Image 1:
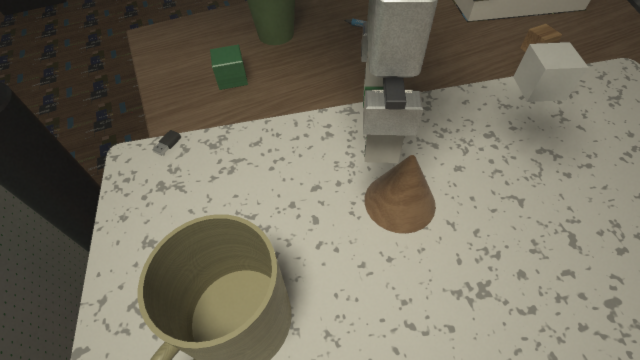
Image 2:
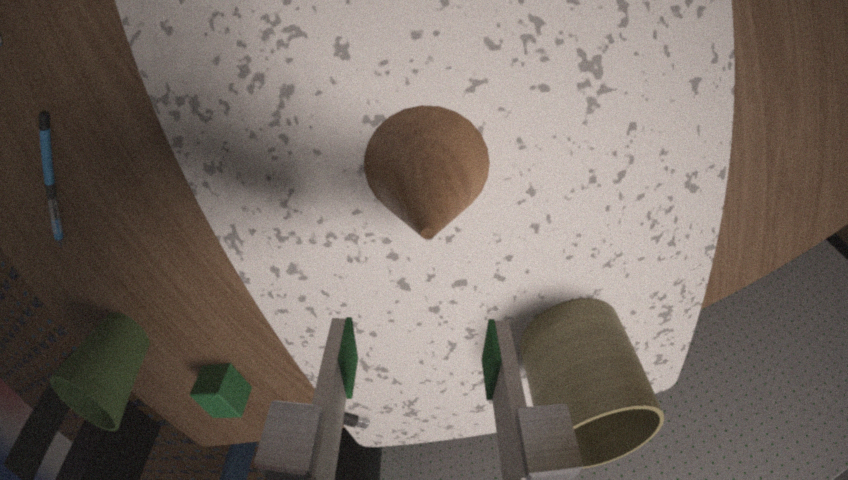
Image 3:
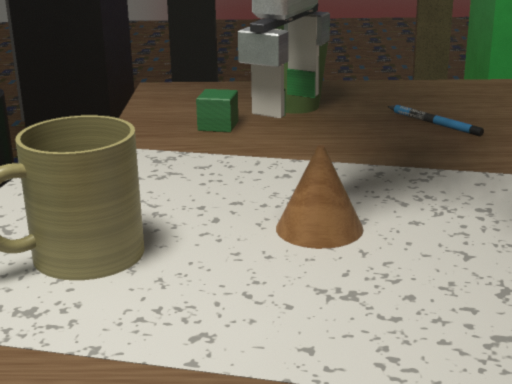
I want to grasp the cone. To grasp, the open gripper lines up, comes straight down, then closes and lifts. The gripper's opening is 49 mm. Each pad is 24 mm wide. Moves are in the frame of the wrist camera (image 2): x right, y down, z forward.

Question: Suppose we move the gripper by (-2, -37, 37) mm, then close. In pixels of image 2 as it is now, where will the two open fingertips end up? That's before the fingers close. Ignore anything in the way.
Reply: (364, 240) and (469, 242)

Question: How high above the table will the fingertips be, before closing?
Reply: 45 mm

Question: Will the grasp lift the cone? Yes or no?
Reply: No

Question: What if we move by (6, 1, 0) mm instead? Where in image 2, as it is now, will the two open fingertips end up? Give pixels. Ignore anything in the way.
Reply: (370, 340) and (498, 341)

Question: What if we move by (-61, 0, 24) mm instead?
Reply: (238, 319) and (337, 325)

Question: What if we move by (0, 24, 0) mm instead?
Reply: (357, 395) and (482, 397)

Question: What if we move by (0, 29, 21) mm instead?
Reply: (365, 389) and (475, 390)
